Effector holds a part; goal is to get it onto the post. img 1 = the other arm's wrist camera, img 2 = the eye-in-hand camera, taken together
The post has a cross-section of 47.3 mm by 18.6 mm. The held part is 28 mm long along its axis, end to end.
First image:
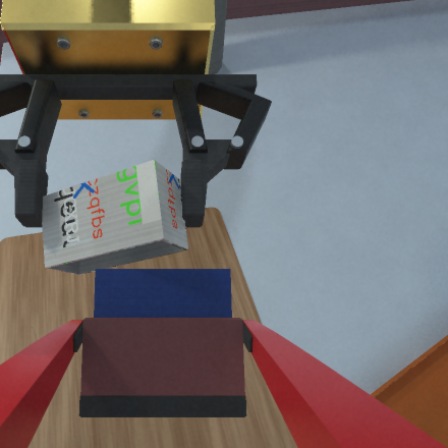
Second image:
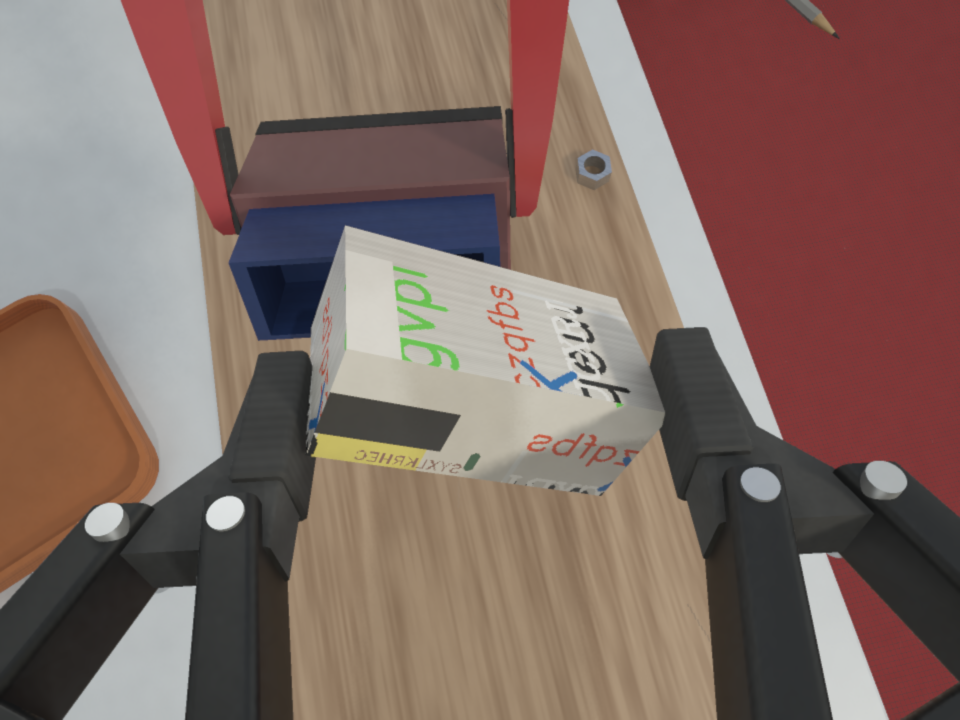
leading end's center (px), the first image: [116, 259]
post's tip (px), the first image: [162, 273]
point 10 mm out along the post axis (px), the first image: [162, 247]
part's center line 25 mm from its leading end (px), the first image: [110, 196]
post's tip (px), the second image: [372, 296]
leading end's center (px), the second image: [467, 311]
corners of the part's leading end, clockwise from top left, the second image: [345, 224], [616, 297], [561, 378], [311, 326]
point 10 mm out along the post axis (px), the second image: [367, 333]
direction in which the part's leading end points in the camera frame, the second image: [-0.14, -0.69, 0.71]
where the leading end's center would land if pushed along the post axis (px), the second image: [466, 291]
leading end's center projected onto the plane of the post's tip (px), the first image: [116, 274]
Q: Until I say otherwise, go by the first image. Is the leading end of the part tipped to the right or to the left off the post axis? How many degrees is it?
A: right, 7°
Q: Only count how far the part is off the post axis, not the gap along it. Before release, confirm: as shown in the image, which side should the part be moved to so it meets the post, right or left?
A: Right
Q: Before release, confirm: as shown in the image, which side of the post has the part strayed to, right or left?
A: Left
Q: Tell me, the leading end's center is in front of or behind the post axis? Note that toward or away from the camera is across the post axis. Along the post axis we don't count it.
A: behind
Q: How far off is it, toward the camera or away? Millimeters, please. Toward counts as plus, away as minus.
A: -1.2 mm
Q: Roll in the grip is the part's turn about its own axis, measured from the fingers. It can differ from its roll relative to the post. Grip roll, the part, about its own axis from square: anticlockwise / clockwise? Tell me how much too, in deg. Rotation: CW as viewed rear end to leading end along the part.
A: clockwise, 26°
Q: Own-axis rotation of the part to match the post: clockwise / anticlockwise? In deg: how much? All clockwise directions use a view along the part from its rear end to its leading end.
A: anticlockwise, 26°
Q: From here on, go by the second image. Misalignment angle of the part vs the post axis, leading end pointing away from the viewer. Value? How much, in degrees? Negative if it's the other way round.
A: 1
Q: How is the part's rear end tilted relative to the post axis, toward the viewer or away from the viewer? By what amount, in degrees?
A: toward, 1°
